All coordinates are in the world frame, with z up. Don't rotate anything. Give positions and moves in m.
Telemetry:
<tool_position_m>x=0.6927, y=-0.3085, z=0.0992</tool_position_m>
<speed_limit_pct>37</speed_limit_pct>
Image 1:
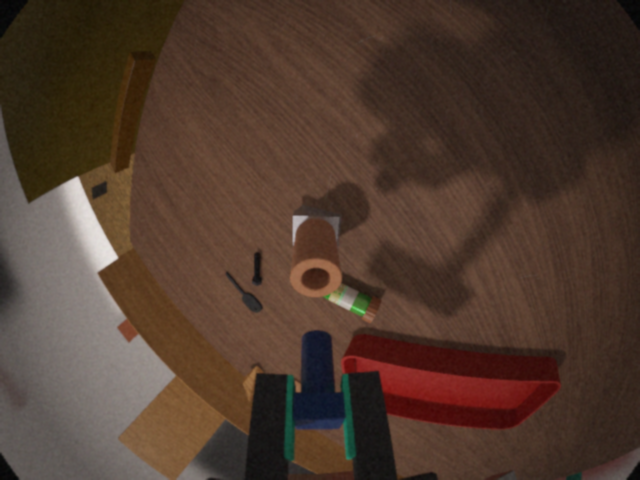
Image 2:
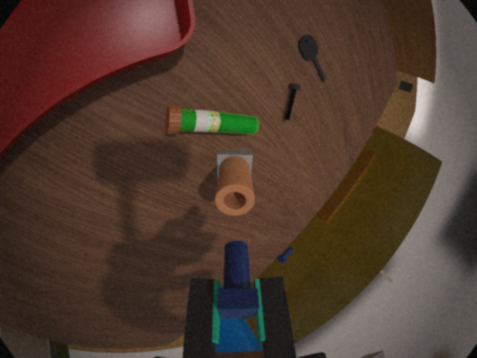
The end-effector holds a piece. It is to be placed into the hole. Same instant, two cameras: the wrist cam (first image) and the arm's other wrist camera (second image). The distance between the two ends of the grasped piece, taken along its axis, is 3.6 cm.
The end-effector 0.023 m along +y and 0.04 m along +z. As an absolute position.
x=0.6927, y=-0.2855, z=0.1392
